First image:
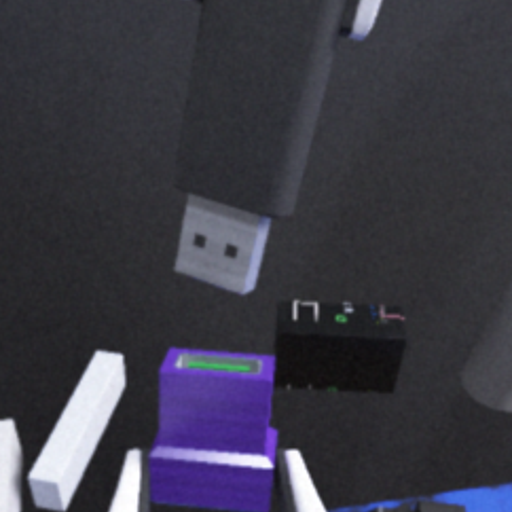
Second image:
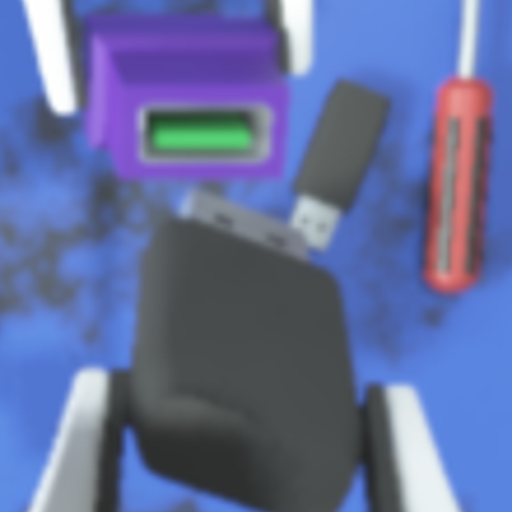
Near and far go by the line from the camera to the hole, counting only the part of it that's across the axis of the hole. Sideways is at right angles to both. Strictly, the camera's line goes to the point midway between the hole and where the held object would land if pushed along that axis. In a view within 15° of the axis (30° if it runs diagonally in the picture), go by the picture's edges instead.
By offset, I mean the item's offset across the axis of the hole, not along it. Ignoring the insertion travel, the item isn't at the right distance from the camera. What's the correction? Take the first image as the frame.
Bring it closer to the camera.

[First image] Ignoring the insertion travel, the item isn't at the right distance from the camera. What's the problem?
It's too far from the camera.

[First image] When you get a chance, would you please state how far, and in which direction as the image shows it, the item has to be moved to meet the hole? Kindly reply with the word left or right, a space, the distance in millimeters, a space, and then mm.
right 1.3 mm

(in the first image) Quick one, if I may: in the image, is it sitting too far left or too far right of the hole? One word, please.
left

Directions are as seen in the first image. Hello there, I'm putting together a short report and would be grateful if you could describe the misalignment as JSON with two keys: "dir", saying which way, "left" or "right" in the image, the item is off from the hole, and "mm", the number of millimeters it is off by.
{"dir": "left", "mm": 1.3}

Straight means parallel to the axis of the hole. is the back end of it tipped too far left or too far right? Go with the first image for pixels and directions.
right

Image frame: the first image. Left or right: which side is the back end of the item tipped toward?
Right

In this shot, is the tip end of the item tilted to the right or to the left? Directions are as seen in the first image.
It's tilted to the left.
